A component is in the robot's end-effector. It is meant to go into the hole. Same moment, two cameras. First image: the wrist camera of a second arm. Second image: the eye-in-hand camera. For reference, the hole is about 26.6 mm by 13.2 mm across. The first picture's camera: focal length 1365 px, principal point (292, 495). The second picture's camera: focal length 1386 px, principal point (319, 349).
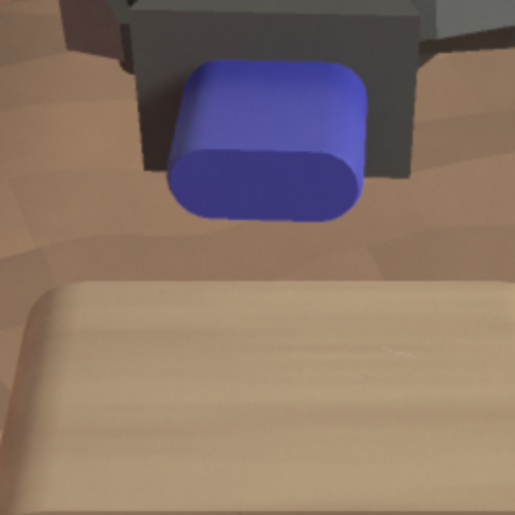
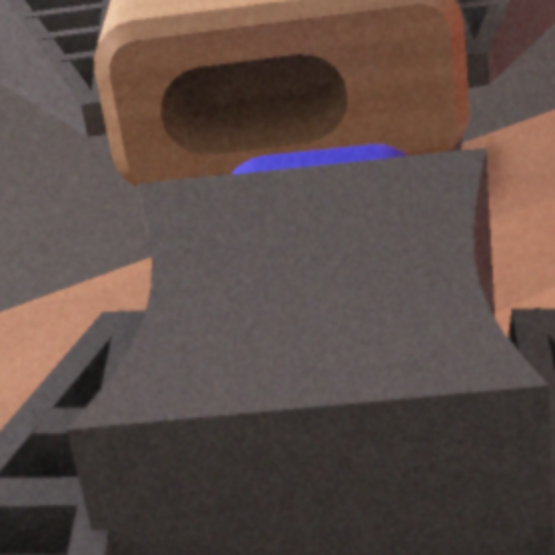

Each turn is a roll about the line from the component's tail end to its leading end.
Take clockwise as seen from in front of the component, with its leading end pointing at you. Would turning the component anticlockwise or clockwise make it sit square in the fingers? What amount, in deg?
Anticlockwise, 6 deg

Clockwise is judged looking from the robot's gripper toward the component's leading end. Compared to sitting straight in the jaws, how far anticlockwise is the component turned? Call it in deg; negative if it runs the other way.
6

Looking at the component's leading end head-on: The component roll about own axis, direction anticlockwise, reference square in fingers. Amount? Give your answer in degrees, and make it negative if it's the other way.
-6

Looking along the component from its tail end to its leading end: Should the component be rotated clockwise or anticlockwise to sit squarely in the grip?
Clockwise

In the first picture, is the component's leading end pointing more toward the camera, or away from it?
Toward
